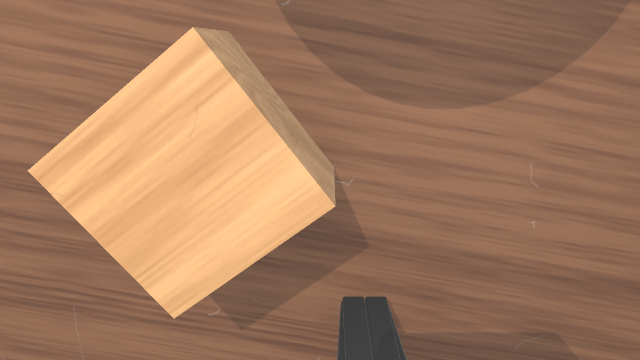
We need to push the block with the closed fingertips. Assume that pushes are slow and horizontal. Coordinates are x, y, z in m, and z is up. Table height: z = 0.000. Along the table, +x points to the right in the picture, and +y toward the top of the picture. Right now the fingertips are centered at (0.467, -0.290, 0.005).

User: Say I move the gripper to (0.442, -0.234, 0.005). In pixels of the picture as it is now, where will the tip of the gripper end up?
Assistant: (269, 145)

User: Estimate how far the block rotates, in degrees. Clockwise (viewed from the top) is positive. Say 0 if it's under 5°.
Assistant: -40
